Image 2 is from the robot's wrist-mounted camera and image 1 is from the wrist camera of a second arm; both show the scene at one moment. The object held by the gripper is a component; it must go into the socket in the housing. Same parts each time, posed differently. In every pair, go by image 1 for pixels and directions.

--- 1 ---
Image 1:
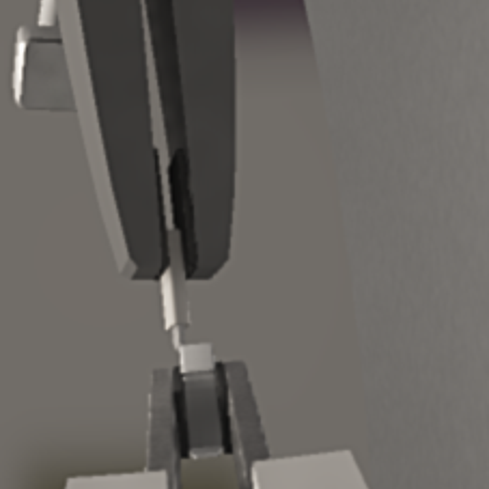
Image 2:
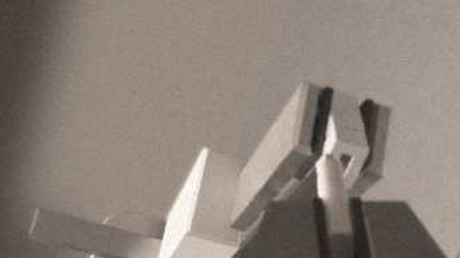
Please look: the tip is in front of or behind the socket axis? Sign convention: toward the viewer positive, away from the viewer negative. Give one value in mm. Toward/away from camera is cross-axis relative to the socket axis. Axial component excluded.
-0.7
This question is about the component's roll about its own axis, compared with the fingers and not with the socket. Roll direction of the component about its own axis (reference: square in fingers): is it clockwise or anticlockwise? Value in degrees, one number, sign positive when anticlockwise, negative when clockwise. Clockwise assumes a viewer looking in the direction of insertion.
0
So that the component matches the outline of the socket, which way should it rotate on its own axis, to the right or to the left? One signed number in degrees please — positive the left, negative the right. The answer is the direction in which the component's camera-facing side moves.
18
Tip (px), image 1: (180, 348)
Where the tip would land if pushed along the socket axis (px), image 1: (180, 352)
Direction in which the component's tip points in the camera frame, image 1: [0.06, 0.92, -0.39]

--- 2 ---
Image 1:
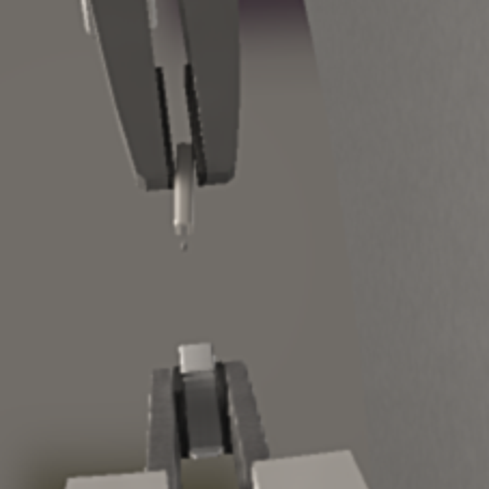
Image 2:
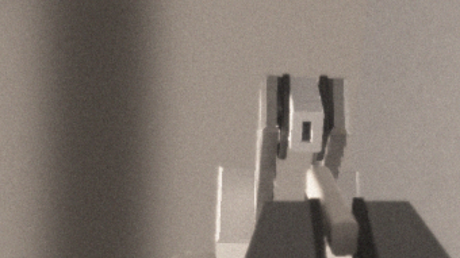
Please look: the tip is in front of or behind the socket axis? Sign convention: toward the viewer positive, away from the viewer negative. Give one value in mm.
-3.0
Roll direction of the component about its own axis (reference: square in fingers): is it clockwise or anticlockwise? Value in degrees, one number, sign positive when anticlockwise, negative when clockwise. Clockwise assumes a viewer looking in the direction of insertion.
0
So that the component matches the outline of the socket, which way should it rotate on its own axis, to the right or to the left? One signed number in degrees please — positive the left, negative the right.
2
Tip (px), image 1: (184, 247)
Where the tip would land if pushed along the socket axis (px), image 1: (195, 353)
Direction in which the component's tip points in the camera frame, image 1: [-0.06, 0.90, -0.42]

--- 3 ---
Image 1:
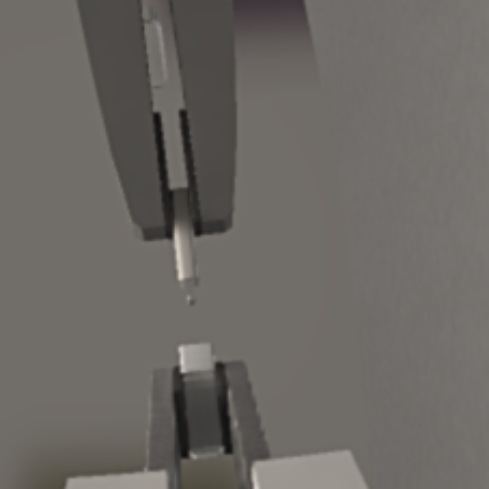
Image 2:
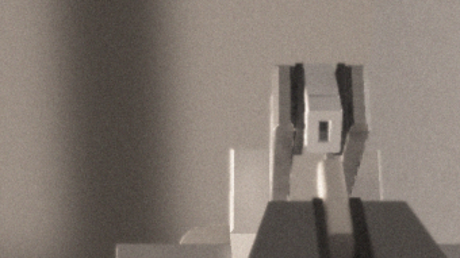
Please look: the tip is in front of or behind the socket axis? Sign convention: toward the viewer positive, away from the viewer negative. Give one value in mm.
0.0
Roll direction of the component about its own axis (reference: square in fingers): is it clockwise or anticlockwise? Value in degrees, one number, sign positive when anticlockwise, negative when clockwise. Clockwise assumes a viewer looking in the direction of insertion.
0
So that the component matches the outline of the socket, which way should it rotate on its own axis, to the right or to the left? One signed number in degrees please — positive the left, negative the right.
0
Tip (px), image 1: (191, 302)
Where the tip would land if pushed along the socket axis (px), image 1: (196, 350)
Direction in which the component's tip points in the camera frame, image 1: [0.06, 0.92, -0.39]

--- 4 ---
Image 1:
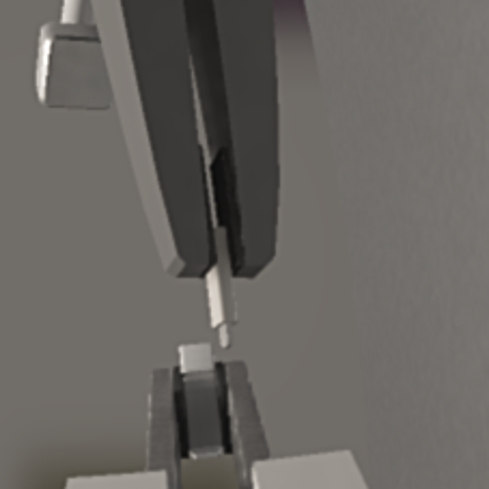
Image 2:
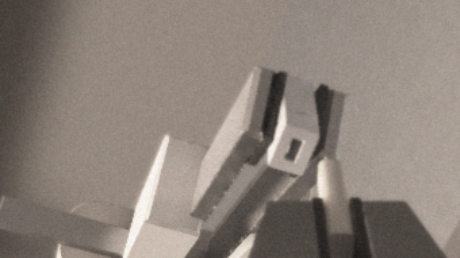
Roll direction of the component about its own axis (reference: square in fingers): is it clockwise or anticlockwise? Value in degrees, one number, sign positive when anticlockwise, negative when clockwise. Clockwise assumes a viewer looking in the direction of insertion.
0
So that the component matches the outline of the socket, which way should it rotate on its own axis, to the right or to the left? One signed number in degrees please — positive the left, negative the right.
19
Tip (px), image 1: (227, 346)
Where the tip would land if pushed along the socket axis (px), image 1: (227, 347)
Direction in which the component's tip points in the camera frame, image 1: [0.06, 0.92, -0.39]

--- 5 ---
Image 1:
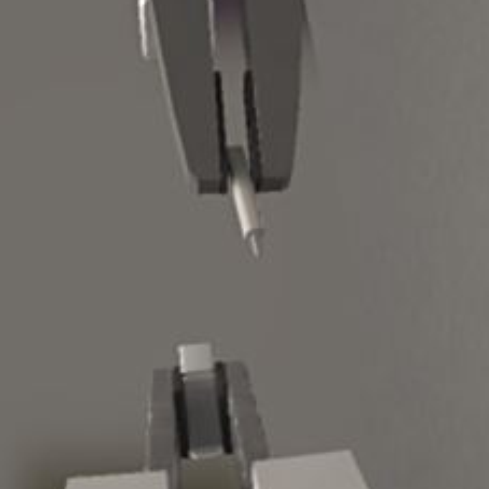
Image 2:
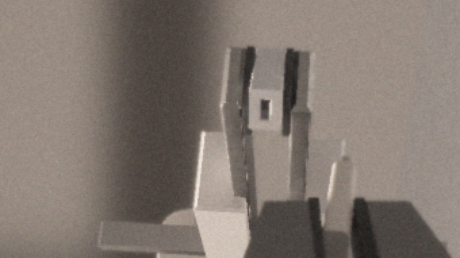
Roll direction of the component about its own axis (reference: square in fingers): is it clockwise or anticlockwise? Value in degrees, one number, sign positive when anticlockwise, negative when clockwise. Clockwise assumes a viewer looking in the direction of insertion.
0
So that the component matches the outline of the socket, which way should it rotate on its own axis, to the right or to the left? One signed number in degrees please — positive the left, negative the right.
1
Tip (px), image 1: (259, 253)
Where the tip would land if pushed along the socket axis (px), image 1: (272, 342)
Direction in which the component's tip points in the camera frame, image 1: [0.14, 0.90, -0.41]

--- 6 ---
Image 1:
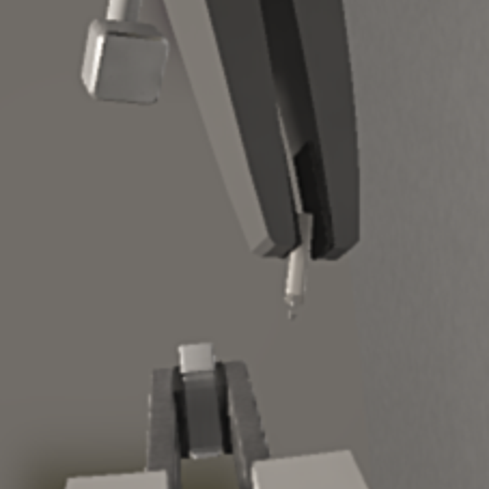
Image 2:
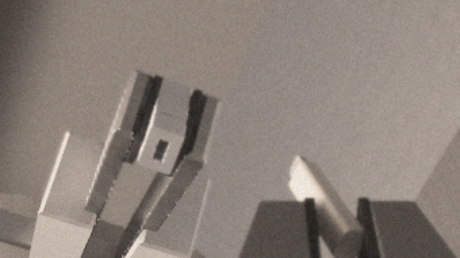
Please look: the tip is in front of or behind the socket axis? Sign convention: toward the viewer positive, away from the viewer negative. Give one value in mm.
-14.6
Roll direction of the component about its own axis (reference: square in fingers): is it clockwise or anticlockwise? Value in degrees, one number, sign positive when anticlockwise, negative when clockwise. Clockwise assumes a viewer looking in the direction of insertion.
-22
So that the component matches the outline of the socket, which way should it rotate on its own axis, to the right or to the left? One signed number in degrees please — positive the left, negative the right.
-1
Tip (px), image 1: (292, 317)
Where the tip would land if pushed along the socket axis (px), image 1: (297, 352)
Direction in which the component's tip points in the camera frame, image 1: [-0.22, 0.87, -0.45]
